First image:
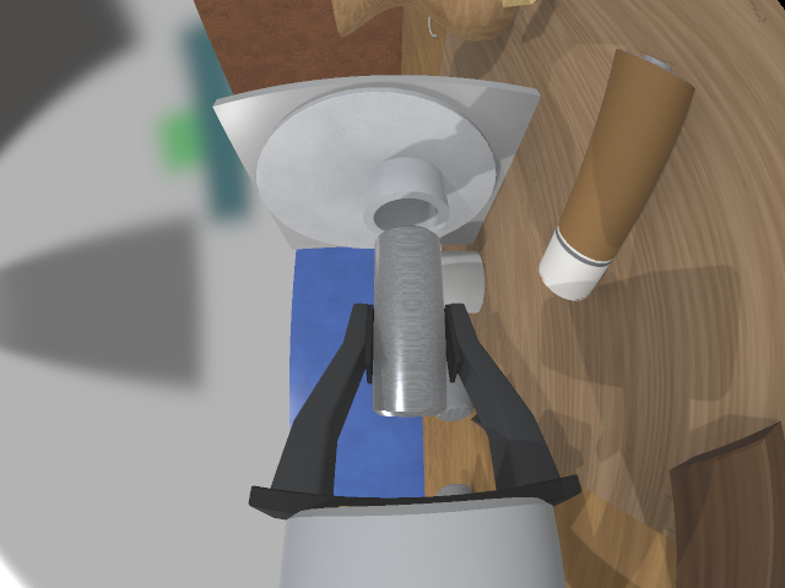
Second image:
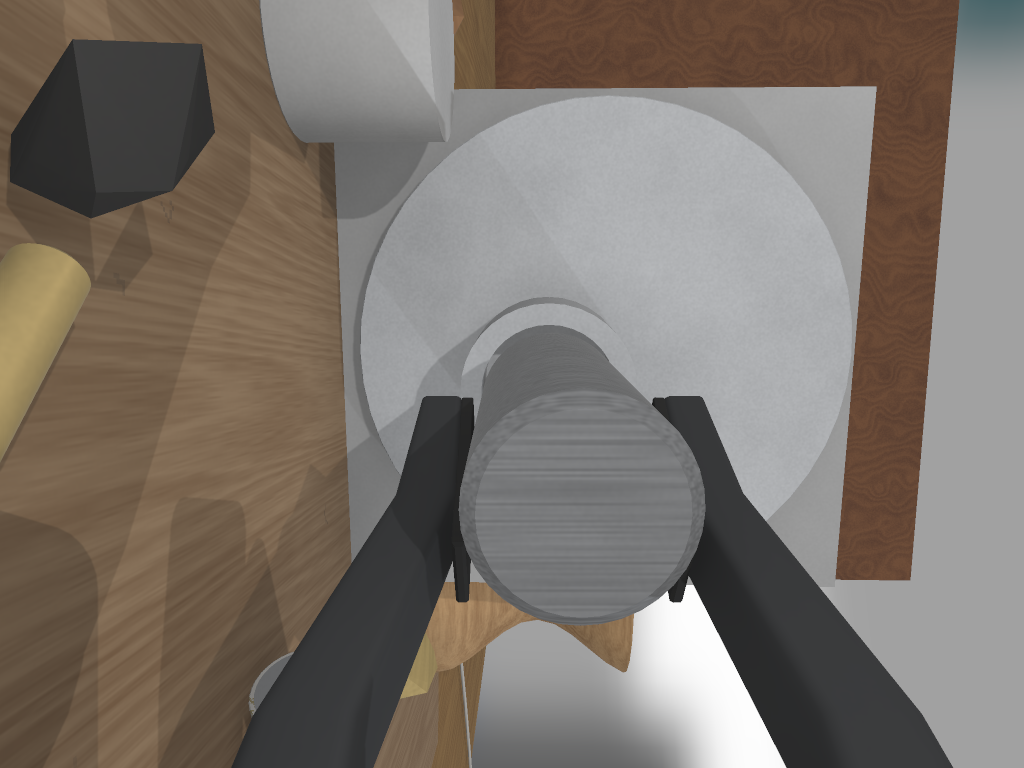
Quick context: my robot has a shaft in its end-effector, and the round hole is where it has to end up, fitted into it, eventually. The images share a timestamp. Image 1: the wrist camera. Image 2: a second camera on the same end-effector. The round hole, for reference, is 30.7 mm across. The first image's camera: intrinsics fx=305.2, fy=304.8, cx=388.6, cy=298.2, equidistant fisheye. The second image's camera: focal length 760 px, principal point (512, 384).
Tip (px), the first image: (407, 239)
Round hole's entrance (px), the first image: (406, 218)
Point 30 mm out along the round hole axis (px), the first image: (410, 277)
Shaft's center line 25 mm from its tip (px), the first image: (408, 291)
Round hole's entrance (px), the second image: (548, 392)
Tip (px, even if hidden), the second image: (550, 399)
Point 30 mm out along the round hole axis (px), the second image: (551, 423)
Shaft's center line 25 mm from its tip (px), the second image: (557, 424)
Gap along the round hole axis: 11 mm
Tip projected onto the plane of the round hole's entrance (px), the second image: (549, 389)
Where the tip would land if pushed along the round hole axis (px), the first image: (405, 218)
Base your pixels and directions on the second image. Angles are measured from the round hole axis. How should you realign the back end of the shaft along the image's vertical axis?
Tilt it down
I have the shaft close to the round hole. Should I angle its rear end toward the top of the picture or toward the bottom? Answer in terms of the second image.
Bottom
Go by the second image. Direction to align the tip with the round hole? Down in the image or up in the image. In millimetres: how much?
1 mm down
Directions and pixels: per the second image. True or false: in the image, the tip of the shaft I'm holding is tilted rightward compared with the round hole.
False
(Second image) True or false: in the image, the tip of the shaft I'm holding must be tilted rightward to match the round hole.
True
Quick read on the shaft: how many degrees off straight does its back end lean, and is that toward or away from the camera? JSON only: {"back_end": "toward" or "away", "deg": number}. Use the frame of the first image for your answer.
{"back_end": "away", "deg": 1.5}
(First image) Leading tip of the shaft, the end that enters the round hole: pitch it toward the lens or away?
Away
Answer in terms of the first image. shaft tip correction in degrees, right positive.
-1.9
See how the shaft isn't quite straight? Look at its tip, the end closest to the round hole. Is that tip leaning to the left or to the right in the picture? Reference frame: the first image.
Right
